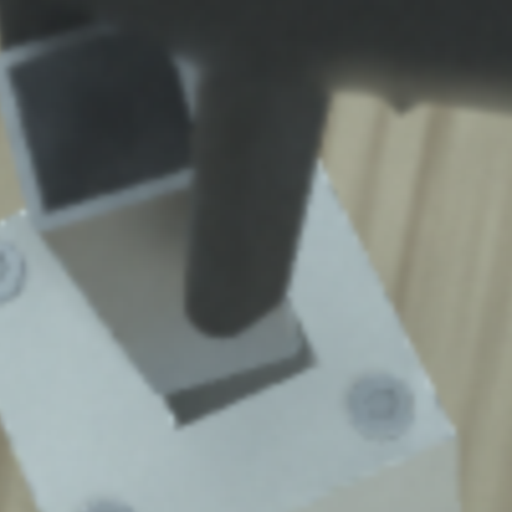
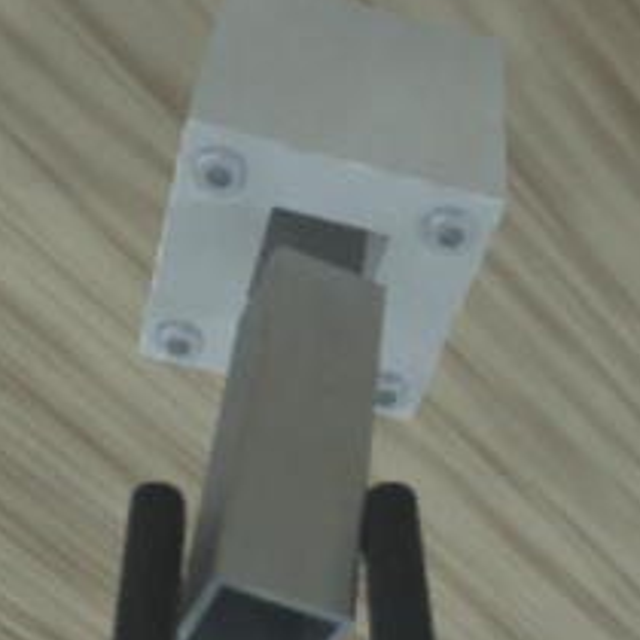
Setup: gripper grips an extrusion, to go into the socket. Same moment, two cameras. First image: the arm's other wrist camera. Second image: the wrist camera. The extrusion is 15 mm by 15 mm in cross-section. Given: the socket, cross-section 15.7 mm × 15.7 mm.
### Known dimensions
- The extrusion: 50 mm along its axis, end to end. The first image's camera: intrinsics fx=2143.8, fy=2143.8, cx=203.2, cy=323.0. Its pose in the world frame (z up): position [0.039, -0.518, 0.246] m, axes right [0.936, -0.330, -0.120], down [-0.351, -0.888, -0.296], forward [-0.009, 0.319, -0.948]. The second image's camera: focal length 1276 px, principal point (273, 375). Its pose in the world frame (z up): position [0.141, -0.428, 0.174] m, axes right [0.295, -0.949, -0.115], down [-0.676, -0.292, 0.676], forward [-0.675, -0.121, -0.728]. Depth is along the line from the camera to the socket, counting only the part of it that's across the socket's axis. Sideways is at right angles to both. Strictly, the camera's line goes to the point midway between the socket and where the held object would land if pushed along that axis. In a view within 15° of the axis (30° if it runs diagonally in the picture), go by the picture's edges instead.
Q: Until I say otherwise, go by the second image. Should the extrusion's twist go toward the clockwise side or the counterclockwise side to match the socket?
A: counterclockwise

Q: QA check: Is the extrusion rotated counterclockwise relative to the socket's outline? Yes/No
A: No

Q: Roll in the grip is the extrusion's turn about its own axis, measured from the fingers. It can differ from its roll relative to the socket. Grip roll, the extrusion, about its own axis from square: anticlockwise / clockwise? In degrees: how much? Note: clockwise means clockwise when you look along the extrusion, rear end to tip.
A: 21.4 degrees clockwise

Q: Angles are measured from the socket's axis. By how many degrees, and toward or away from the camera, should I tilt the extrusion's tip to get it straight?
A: 2.3 degrees, away from the camera.
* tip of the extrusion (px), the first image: (207, 304)
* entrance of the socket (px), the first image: (216, 329)
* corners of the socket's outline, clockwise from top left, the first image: (115, 295), (256, 230), (320, 364), (176, 430)
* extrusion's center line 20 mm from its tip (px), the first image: (172, 239)
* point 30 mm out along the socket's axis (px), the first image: (177, 228)
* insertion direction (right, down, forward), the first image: [0.12, 0.30, 0.95]
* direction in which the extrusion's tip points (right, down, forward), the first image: [0.16, 0.28, 0.95]
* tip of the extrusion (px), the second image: (310, 306)
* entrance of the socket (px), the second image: (316, 267)
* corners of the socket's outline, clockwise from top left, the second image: (272, 205), (390, 235), (358, 324), (246, 296)
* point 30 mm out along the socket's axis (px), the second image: (293, 427)
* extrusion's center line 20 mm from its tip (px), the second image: (293, 420)
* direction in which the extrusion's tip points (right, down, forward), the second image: [0.12, -0.70, 0.70]
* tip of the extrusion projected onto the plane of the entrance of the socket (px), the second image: (316, 267)
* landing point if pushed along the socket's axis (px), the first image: (216, 329)
